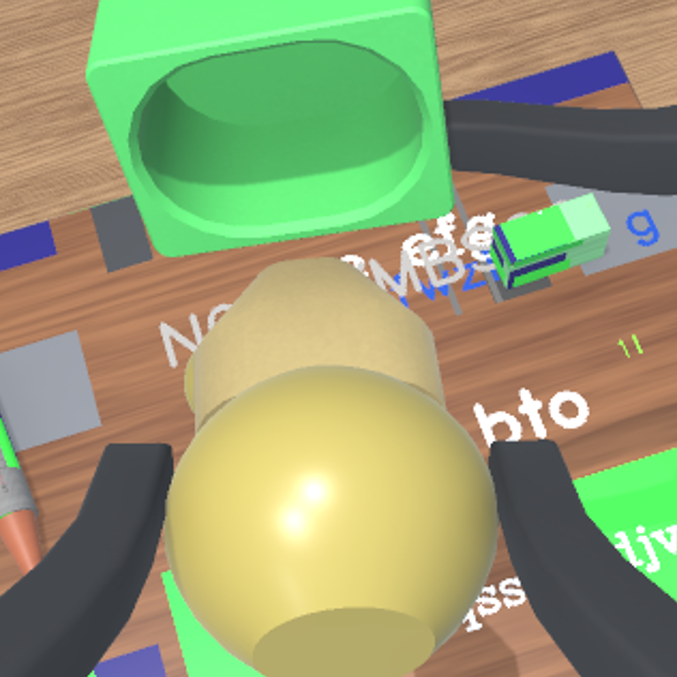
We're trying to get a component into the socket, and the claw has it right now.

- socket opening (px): (280, 146)
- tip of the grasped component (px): (307, 285)
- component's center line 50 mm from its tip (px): (342, 637)
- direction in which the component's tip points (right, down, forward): [-0.08, -0.81, 0.58]
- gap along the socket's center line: 3.7 mm
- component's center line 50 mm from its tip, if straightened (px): (308, 634)
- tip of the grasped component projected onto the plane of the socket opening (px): (307, 265)

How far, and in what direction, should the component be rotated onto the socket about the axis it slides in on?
8 degrees counterclockwise

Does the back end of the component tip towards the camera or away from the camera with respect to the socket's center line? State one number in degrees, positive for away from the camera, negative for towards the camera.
1

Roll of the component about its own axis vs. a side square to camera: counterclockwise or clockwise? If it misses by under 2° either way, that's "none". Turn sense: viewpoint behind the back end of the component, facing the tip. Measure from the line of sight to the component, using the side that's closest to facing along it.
none

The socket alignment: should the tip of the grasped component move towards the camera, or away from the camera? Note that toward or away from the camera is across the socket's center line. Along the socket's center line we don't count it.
towards

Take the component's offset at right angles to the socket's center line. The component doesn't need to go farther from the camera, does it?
No, it doesn't.

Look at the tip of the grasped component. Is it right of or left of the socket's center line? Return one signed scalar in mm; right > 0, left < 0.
3.4

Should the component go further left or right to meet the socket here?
left

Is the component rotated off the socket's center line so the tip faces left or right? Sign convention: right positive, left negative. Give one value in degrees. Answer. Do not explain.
-4

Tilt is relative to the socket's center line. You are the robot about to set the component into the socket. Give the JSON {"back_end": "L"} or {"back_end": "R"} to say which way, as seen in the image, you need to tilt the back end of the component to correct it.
{"back_end": "L"}

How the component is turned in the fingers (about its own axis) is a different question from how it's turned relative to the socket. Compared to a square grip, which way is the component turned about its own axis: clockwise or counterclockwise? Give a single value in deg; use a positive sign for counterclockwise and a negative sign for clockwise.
2
